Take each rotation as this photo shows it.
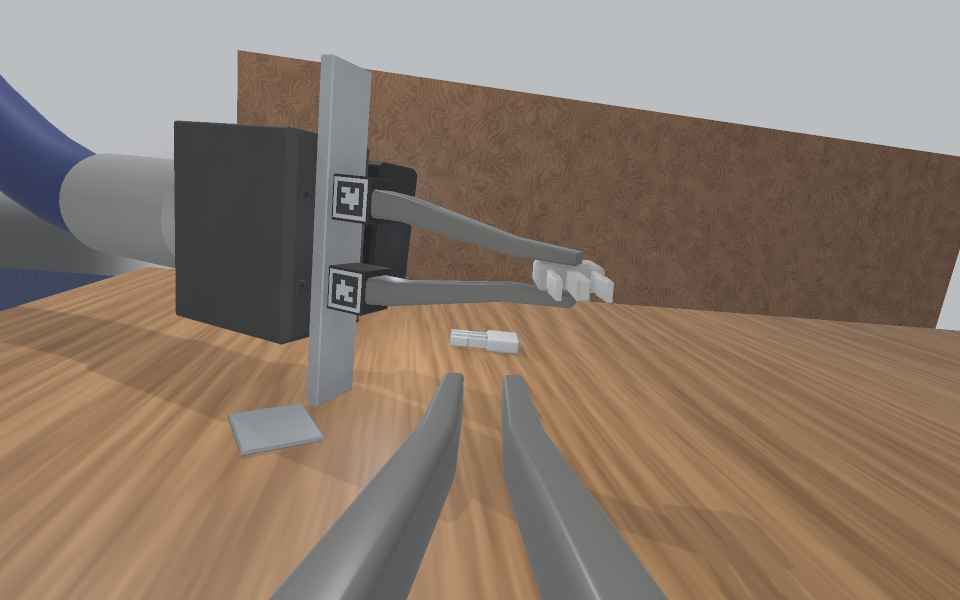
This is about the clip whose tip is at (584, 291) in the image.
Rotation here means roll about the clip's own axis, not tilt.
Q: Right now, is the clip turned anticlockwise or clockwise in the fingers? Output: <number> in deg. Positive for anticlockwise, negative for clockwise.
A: 4

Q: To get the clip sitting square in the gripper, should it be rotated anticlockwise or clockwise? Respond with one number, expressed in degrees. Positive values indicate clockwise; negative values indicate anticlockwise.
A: 4
